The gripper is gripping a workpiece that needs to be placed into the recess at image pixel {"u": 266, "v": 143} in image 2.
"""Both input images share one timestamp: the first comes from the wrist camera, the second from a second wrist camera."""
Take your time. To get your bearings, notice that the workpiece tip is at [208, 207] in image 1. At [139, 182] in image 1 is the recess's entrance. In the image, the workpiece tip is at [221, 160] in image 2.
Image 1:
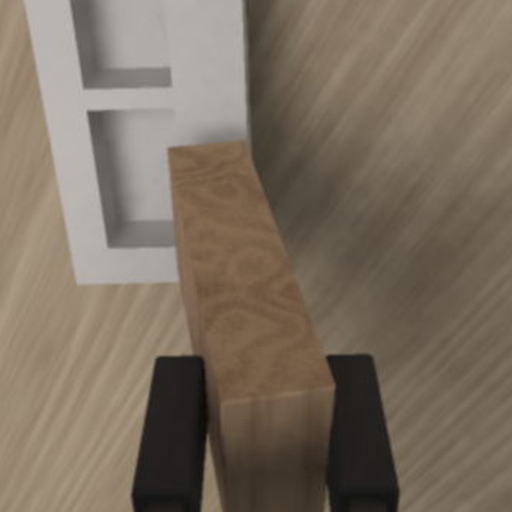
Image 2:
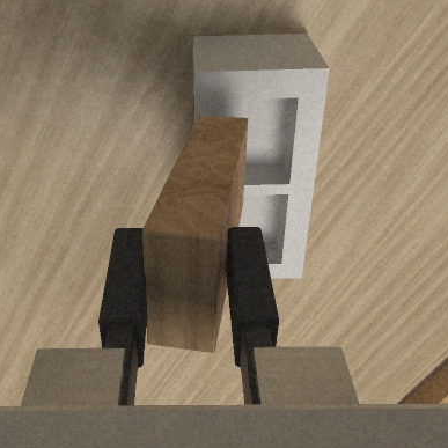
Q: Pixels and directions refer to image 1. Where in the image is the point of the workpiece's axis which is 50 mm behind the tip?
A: [252, 373]
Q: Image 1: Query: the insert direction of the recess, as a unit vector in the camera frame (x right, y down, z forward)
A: [0.00, -0.56, 0.83]
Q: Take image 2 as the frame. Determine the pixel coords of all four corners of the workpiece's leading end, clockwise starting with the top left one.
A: [199, 114], [248, 117], [243, 203], [198, 199]
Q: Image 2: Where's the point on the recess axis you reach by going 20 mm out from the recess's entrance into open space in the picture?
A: [275, 174]
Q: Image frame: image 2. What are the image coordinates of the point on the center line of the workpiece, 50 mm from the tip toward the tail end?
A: [195, 244]
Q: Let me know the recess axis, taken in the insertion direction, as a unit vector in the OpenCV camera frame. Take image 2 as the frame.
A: [0.00, -0.56, 0.83]
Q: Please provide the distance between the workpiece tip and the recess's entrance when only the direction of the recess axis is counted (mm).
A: 12 mm
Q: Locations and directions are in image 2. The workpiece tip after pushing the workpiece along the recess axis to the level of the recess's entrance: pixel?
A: [219, 143]
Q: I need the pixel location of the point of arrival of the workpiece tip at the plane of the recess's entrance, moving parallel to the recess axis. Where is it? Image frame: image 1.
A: [211, 183]
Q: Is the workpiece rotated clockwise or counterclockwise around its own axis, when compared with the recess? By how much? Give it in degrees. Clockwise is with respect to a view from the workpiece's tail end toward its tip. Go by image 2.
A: clockwise, 1°
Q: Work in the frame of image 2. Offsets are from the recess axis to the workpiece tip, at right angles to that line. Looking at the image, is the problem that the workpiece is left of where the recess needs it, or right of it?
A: It's left of it.
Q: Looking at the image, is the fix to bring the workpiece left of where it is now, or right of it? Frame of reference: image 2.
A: The fix is to bring it right.
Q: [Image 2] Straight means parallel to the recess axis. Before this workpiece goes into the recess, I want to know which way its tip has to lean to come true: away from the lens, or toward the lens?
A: Toward the lens
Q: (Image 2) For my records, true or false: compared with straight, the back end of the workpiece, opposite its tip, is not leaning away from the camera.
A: True
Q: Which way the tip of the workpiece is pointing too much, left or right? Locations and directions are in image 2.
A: It points too much to the right.
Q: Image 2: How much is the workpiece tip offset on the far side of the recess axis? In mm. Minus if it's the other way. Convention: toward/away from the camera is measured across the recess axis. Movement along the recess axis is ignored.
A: -4
